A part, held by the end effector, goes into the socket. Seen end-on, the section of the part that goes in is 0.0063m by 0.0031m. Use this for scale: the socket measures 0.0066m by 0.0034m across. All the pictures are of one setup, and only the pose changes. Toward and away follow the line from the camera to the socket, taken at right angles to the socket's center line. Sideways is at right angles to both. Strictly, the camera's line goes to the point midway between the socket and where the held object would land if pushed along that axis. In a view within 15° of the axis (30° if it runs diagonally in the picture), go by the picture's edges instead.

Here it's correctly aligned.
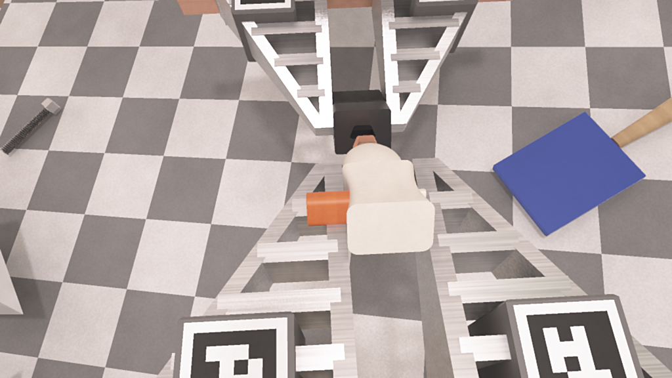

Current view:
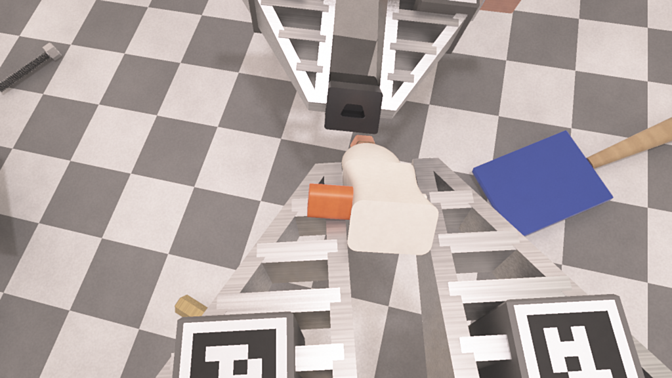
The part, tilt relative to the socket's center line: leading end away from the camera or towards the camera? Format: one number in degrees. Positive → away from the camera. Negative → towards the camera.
-1

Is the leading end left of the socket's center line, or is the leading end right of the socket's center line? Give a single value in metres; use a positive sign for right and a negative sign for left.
0.001

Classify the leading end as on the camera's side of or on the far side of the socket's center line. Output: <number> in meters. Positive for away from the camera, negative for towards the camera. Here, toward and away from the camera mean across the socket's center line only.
0.004
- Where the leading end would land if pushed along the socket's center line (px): (360, 123)

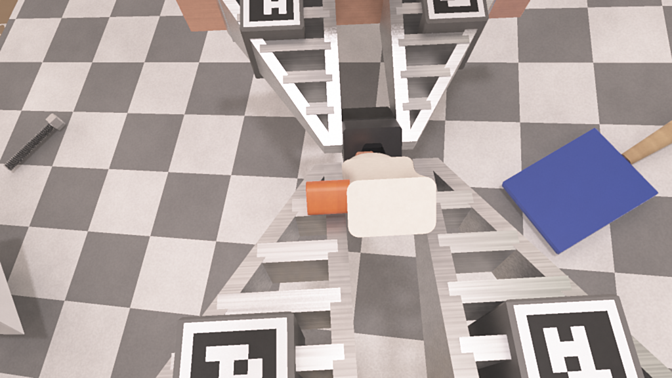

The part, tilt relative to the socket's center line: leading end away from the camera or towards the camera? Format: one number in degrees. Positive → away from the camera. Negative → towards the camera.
8

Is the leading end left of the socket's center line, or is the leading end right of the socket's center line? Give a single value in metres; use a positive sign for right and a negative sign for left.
-0.003
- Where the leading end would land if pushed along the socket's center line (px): (363, 152)

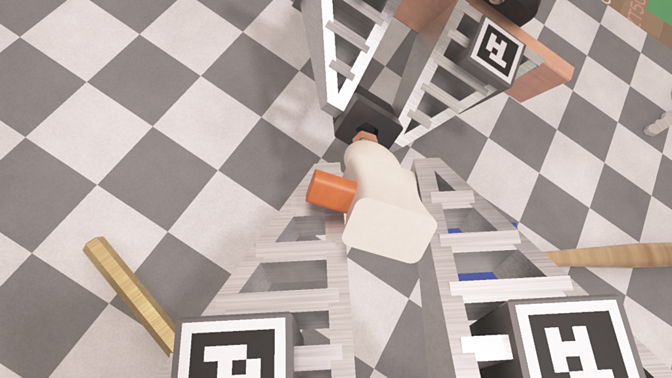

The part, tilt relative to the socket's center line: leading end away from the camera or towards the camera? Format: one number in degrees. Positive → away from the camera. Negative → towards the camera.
-1

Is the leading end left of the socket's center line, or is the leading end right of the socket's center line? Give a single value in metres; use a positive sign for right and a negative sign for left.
-0.001

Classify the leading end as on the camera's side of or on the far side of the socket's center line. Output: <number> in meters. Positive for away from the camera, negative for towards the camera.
-0.002
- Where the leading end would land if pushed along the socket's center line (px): (362, 126)

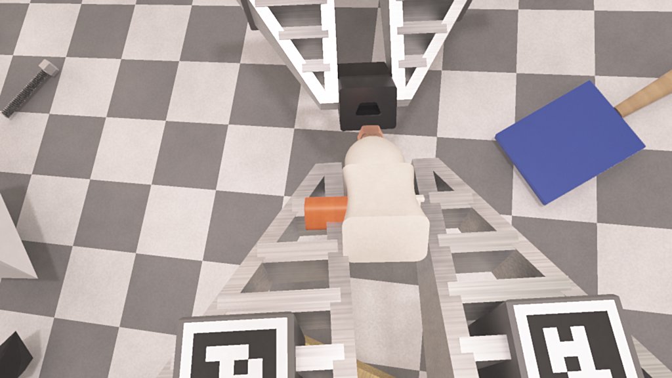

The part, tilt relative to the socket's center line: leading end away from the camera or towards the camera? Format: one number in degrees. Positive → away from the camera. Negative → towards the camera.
1

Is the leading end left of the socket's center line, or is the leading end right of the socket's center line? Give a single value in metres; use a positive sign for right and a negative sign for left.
-0.001

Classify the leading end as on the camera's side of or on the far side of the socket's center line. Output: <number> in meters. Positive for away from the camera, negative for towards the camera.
0.001
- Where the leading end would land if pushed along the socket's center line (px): (366, 114)

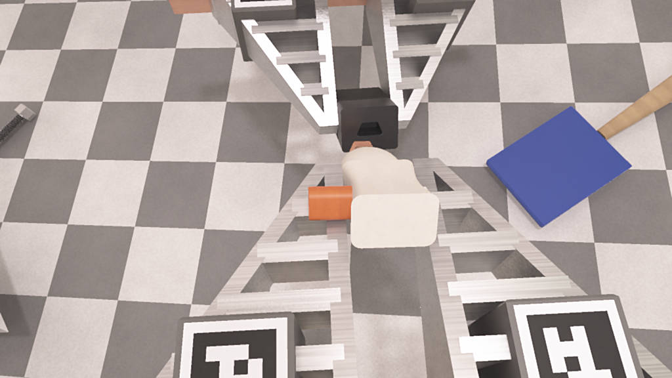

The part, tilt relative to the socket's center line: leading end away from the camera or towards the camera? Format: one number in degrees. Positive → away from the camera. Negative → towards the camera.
4

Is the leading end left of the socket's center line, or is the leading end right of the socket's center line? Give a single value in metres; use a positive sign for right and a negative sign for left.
-0.004

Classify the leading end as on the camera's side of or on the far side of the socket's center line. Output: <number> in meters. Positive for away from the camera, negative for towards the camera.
0.000
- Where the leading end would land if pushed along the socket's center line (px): (357, 138)

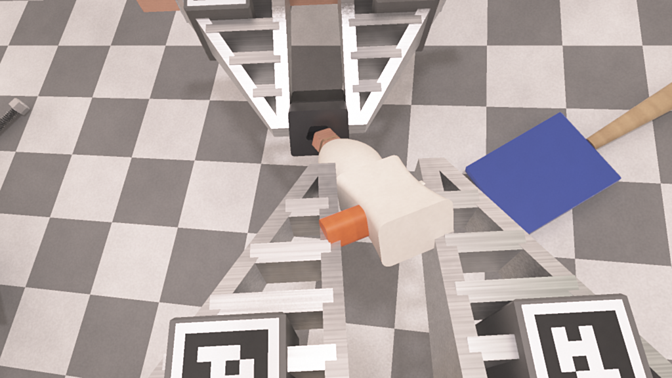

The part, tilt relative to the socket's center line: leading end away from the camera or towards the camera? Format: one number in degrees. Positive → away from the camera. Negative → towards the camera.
-6

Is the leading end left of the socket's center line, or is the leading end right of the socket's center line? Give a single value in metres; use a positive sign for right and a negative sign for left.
0.001

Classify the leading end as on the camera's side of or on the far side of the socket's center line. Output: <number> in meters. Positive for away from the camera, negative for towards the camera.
-0.001
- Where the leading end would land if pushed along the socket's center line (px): (322, 130)

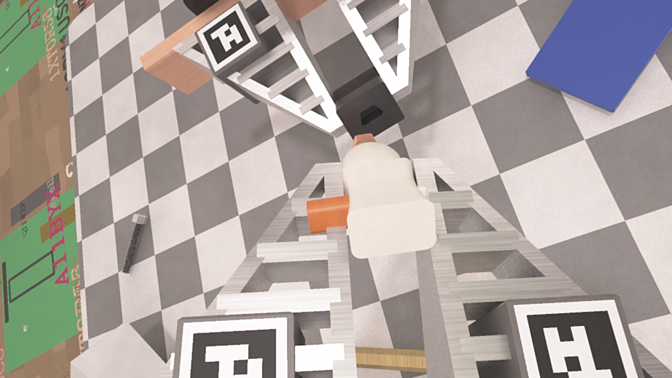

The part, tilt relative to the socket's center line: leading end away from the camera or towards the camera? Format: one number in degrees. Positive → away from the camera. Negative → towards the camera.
-1

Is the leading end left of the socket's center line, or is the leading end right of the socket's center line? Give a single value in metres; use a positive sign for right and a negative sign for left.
-0.004

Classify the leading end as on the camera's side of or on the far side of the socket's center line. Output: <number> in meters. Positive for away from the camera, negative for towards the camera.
0.002
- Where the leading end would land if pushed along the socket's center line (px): (360, 126)
